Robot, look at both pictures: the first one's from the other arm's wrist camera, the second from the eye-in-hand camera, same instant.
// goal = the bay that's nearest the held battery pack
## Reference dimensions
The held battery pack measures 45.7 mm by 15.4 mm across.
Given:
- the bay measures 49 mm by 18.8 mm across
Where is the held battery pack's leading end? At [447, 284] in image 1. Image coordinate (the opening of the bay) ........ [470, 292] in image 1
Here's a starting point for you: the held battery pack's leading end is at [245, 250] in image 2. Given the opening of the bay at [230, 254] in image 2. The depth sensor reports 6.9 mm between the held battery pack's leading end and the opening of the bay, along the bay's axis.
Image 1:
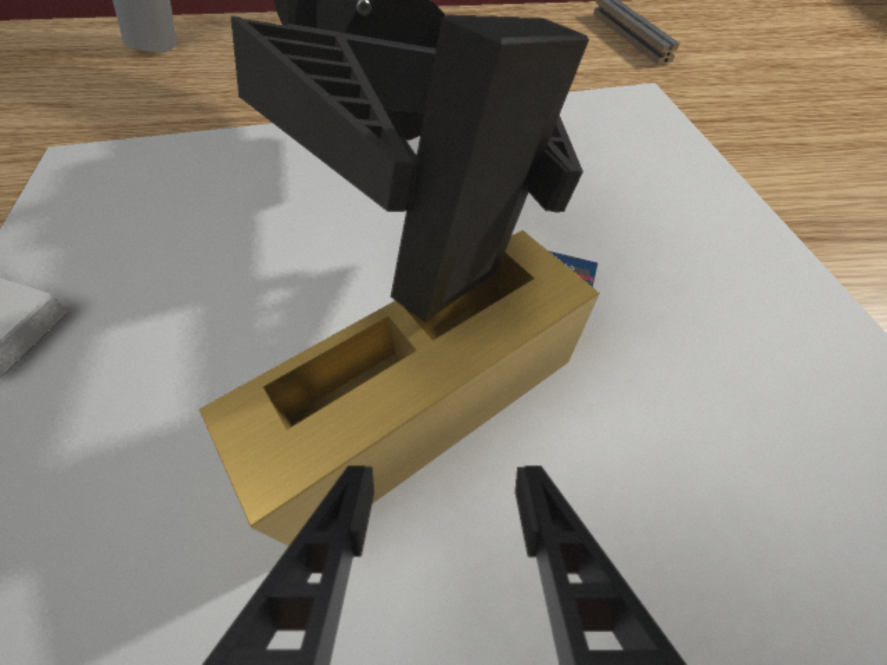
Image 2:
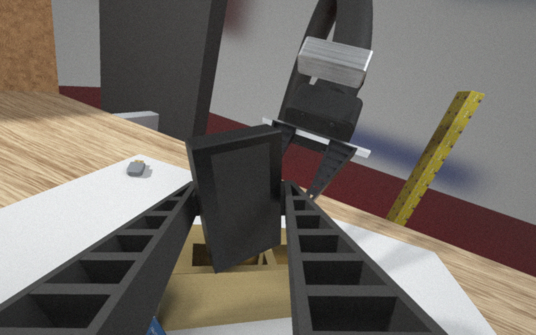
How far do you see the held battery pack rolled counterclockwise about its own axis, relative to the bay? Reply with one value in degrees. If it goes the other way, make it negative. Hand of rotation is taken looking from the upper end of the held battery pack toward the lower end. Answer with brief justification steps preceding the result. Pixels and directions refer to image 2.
Across its lower end, its midline runs from [213, 264] to [274, 238]
Matched to the bay, that would run from [211, 258] to [277, 243]
So it's rolled about 15° counterclockwise
Answer: 15
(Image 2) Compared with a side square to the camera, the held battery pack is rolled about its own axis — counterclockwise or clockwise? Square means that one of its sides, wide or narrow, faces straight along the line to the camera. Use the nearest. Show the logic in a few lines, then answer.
Across its lower end, its midline runs from [213, 264] to [274, 238]
Square to the camera, that would run from [211, 255] to [278, 246]
So it's rolled about 20° counterclockwise
Answer: counterclockwise
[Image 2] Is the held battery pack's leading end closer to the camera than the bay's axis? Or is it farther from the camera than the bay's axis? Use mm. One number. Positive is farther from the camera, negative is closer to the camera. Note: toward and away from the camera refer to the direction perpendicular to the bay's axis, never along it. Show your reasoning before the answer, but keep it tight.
Image 2: lower end at [245, 250], bay at [230, 254]
Image 1: lower end at [447, 284], bay at [470, 292]
Let g be the gap along the axis, d the offset away from image 2's camera, and s the offset to the right in image 2
s ≈ 9.0 mm
In image 2 it looks 4.2 mm out along the axis: 0.71 g + 0.7 d - 0.03 s = 4.2
In image 1 it looks 2.4 mm out along the axis: 0.64 g - 0.72 d - 0.28 s = 2.4
Solving: g = 6.9 mm, d = -0.7 mm
Answer: -0.7
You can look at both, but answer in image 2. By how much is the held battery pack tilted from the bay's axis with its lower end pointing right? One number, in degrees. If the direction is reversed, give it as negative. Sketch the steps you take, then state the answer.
Lower end at [245, 250]
50 mm back along its center line: [239, 186]
If it were straight, that would be at [265, 185]
The difference has a component of 24.1 px left
At about 1.77 px/mm, that's 24.1 / 1.77 = 13.6 mm
Its upper end leans asin(13.6 / 50) = 16° that way, so its lower end points right
Answer: 16
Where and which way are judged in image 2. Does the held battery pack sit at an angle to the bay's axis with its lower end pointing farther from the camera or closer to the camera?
farther
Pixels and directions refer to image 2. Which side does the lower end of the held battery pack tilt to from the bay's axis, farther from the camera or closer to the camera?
farther
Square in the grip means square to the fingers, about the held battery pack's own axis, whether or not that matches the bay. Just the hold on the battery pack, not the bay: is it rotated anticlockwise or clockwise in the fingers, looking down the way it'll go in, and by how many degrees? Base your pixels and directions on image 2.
Anticlockwise, 31°
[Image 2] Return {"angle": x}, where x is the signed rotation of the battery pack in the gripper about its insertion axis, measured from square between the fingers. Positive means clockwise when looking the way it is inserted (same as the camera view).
{"angle": -31}
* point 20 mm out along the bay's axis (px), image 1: [473, 255]
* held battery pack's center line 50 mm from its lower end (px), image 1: [487, 151]
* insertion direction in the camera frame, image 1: [0.01, 0.56, 0.83]
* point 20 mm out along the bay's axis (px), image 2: [236, 230]
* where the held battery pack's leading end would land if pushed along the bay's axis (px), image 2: [243, 258]
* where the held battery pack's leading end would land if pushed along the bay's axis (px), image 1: [447, 296]
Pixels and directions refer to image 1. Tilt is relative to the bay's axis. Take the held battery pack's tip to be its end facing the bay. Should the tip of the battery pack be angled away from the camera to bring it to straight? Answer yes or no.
yes
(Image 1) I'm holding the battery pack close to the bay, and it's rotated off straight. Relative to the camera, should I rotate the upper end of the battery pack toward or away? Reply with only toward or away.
toward
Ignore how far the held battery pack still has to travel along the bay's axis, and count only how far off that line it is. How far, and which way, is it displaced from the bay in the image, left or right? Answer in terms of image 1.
8.7 mm left
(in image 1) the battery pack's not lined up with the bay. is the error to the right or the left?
to the left
